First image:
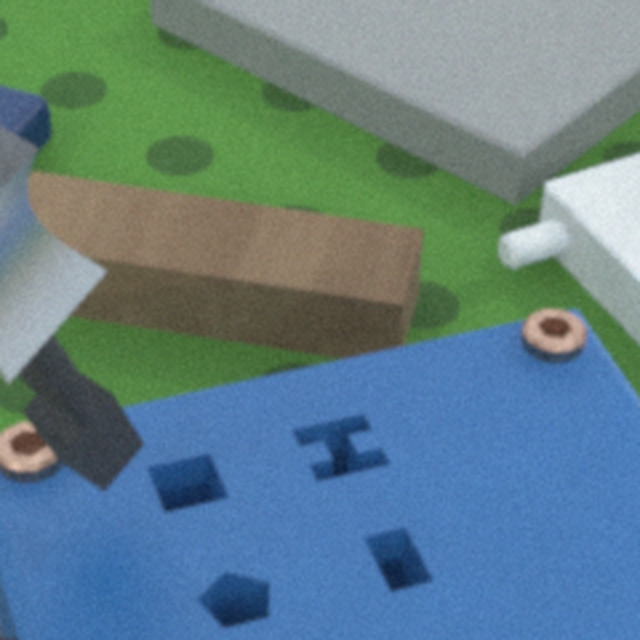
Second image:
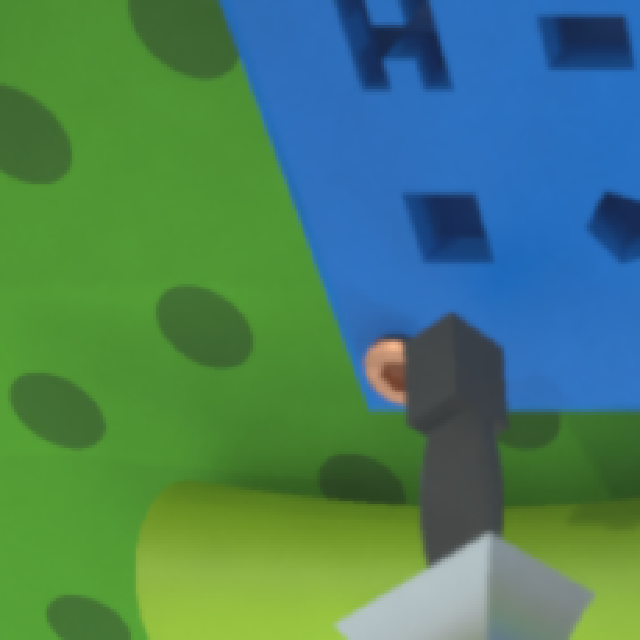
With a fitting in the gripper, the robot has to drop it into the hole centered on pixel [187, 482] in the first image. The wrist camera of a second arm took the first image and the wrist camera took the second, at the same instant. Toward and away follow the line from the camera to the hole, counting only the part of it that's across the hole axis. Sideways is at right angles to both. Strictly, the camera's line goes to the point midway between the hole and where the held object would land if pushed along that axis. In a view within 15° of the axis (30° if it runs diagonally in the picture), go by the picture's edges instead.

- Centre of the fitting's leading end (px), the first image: x=102, y=453
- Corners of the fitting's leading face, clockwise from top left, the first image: x=100, y=415, x=145, y=445, x=105, y=493, x=59, y=462
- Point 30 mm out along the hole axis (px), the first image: x=169, y=199
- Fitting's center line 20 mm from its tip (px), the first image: x=15, y=328
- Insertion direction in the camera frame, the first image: [-0.03, 0.63, 0.77]
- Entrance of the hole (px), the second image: x=448, y=228
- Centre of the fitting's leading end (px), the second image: x=454, y=343
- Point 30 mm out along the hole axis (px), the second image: x=328, y=426
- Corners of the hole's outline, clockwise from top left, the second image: x=401, y=192, x=475, y=192, x=494, y=262, x=423, y=262
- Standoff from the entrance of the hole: 5.7 mm
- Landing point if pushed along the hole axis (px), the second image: x=472, y=309
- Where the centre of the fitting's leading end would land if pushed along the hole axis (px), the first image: x=108, y=500
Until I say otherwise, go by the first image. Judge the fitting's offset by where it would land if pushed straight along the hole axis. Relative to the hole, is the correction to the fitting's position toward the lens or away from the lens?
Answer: Away from the lens
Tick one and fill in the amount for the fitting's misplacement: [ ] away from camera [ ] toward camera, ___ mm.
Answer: Toward camera, 1.4 mm
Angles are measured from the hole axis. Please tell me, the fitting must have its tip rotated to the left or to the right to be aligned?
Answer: To the left.
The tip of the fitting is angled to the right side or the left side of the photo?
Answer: It is angled to the right side.
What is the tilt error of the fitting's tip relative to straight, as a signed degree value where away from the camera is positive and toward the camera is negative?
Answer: +16°
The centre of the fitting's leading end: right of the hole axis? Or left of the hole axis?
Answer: Left
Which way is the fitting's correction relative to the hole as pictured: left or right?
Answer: Right
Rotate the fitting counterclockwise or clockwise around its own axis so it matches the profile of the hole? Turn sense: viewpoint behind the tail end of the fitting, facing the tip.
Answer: Clockwise
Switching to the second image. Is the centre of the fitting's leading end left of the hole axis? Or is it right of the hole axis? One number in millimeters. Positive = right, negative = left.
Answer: 4.6
